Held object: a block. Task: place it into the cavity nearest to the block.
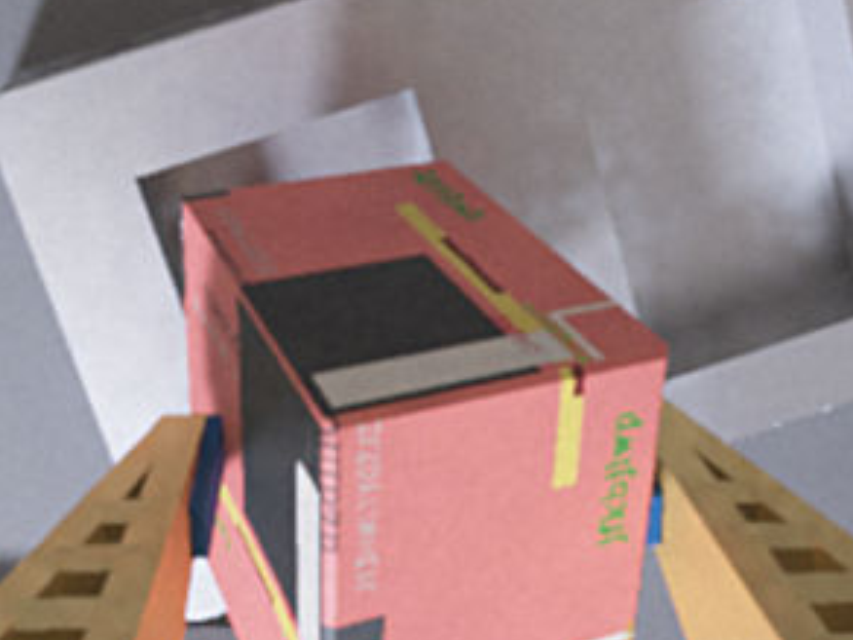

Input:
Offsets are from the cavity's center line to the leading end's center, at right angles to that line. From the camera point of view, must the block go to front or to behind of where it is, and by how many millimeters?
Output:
To behind, 1.8 mm

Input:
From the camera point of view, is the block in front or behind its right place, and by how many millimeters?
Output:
In front, 1.8 mm

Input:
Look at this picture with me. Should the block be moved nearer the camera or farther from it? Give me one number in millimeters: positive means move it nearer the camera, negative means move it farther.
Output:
-1.8 mm

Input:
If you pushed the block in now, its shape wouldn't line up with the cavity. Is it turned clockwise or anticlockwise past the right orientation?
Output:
It's turned clockwise past it.

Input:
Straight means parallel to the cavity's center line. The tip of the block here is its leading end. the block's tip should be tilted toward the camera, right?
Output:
no

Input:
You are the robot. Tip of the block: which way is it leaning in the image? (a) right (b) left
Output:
b

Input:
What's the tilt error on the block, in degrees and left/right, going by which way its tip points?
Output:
13° left

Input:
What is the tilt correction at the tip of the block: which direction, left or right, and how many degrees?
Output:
Right, 13°

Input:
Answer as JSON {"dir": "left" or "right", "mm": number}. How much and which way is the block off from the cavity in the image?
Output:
{"dir": "left", "mm": 3.0}

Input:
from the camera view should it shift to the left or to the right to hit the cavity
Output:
to the right

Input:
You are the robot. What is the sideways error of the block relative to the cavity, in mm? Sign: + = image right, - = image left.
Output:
-3.0 mm
